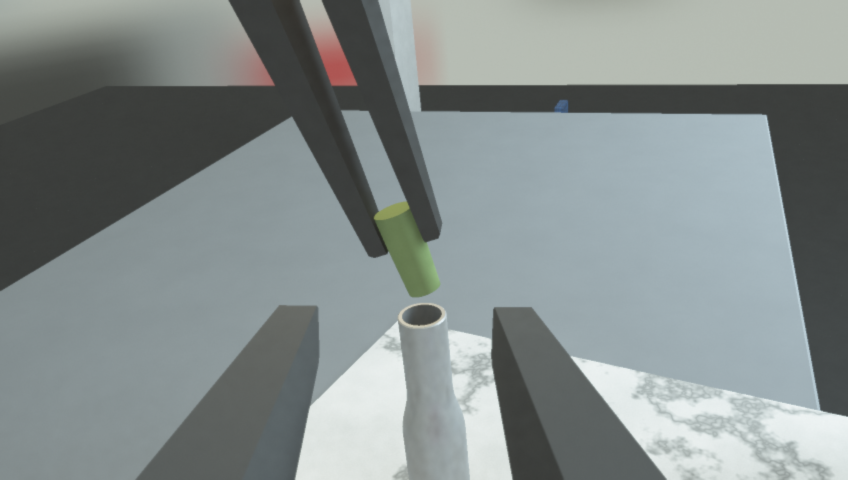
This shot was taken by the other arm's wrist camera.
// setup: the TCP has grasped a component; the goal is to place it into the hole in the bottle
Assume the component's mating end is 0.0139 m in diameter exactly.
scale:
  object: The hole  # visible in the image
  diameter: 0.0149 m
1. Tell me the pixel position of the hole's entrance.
(421, 314)

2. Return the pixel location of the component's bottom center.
(424, 288)

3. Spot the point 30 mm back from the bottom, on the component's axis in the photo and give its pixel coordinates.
(395, 216)

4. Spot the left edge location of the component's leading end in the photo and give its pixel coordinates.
(409, 294)

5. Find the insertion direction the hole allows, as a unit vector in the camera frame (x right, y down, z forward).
[0.09, 0.90, 0.42]

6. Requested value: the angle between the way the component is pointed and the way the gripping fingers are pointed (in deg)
0 deg

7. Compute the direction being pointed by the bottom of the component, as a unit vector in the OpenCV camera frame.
[0.34, 0.88, 0.33]

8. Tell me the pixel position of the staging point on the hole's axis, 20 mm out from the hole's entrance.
(416, 267)

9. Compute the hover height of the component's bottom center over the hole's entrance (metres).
0.0091 m

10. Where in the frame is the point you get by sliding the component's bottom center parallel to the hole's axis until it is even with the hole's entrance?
(426, 309)

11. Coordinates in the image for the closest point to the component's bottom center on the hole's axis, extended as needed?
(419, 293)

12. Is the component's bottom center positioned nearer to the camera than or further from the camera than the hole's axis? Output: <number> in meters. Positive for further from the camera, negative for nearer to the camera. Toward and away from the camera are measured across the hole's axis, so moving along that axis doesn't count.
0.0031

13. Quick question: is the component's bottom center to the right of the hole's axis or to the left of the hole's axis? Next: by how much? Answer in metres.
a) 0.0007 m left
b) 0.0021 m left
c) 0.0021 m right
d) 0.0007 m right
c

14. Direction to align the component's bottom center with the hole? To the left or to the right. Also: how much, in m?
Left, 0.0021 m

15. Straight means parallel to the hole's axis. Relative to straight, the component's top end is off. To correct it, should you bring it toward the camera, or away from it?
toward

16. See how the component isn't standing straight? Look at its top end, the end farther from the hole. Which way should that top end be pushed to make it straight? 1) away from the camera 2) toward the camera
2

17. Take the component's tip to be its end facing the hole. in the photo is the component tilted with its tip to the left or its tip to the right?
right

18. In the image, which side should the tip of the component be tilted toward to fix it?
Left
